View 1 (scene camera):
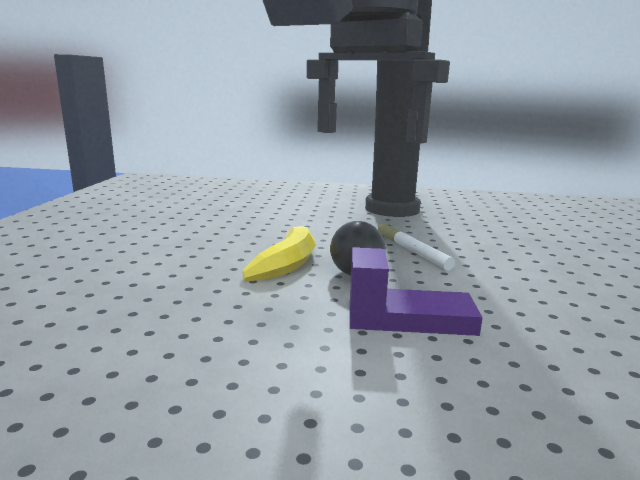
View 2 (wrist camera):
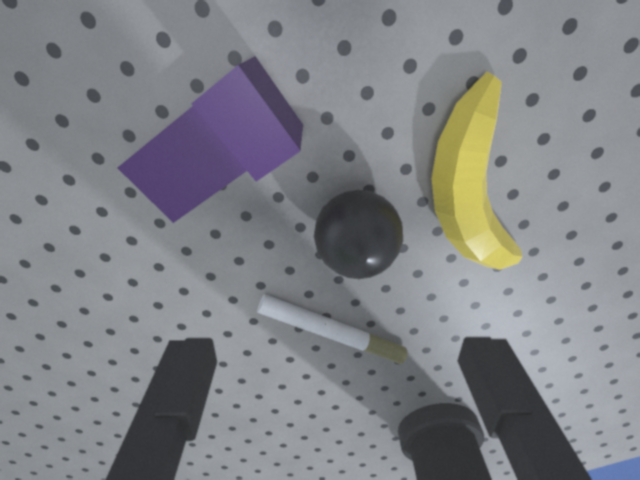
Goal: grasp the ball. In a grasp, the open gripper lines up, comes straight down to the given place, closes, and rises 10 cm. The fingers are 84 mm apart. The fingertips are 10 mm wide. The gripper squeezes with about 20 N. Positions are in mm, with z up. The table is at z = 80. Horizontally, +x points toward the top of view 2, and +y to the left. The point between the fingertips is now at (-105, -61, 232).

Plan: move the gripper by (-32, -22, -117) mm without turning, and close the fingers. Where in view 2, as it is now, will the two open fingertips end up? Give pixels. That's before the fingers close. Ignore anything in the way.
(296, 247) and (422, 247)

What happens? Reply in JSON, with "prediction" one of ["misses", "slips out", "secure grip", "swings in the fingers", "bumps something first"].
{"prediction": "secure grip"}
